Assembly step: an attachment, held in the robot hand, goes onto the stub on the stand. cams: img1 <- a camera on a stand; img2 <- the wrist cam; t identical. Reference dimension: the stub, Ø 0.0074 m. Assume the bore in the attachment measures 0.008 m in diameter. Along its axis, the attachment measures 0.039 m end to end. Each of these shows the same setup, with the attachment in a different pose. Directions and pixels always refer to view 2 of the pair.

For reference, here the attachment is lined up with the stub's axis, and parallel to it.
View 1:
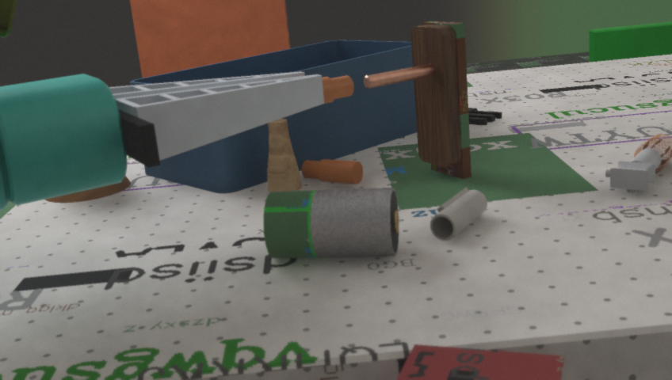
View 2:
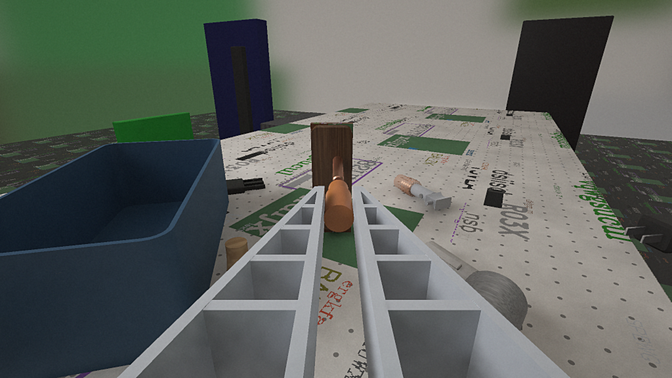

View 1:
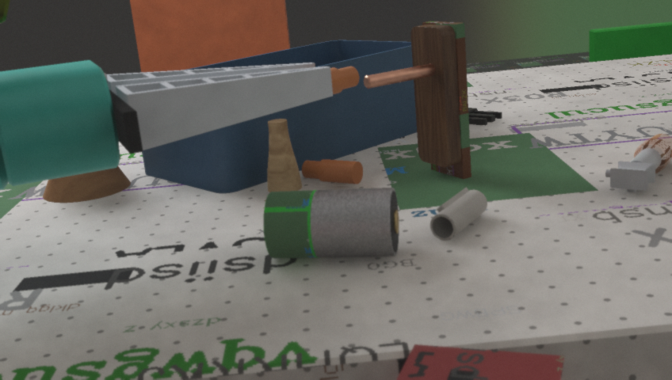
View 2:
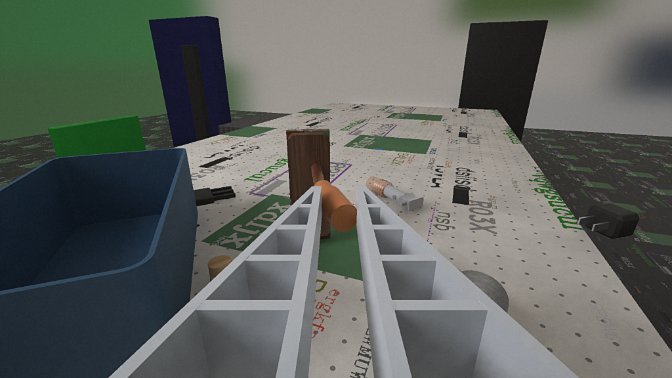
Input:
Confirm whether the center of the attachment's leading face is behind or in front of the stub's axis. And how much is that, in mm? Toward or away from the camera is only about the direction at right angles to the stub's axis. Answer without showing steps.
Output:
In front, 4.8 mm
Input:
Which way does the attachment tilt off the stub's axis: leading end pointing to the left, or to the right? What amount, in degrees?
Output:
Left, 11°
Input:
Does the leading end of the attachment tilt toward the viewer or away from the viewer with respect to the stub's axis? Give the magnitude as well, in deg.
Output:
Toward, 3°
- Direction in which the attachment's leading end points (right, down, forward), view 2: [-0.32, -0.36, 0.88]
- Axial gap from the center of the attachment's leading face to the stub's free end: 8.7 mm

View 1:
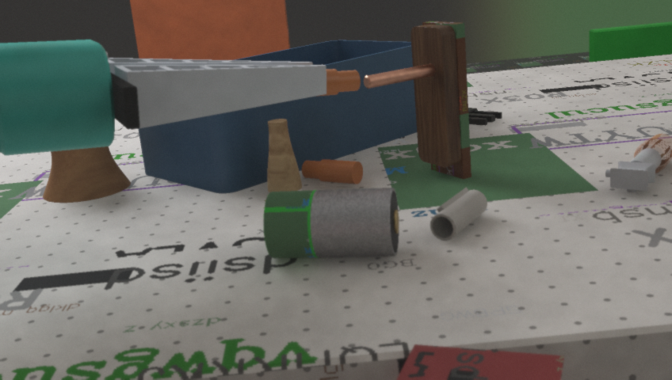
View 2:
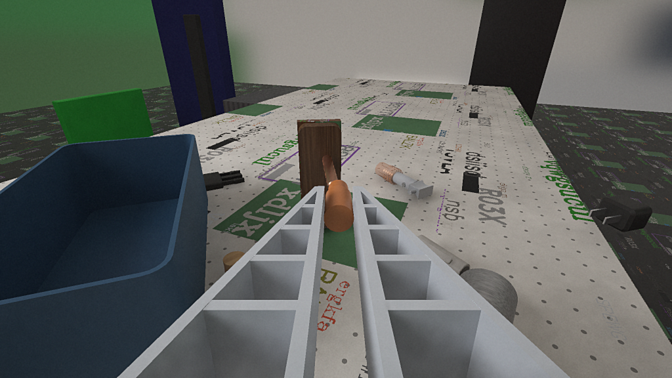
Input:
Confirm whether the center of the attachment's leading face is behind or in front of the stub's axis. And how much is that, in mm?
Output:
In front, 2.1 mm
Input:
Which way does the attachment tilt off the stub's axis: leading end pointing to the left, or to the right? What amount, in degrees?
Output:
Right, 5°
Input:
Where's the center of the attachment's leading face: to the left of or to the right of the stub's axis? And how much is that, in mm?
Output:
Right, 2.5 mm
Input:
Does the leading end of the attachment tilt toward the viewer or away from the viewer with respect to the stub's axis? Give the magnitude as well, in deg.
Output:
Away, 6°
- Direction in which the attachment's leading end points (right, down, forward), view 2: [0.00, -0.37, 0.93]
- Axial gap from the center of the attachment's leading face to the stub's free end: 7.8 mm

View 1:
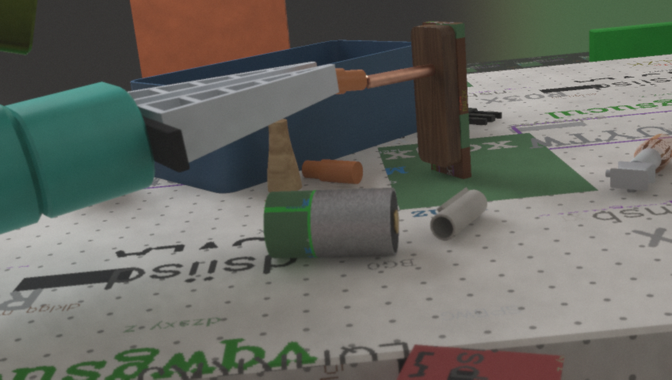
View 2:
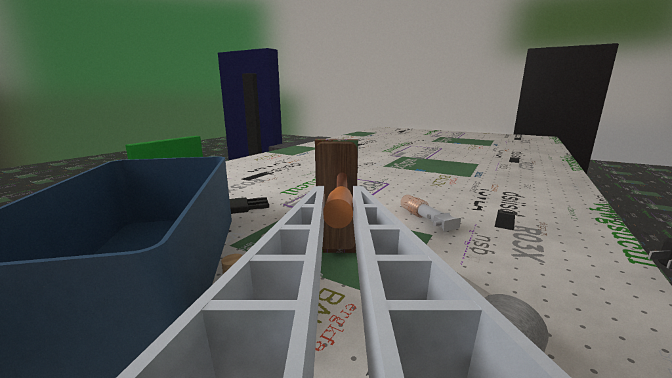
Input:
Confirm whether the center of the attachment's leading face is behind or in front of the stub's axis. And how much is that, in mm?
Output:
In front, 1.9 mm
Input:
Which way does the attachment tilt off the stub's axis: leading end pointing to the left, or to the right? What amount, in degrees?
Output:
Right, 2°
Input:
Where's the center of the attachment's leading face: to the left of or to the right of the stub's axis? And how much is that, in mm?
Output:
Left, 0.2 mm
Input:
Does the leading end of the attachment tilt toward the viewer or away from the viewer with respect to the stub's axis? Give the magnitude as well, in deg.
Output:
Away, 6°
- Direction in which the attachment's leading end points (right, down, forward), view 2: [0.06, -0.20, 0.98]
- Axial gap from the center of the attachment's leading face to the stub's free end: 2.6 mm
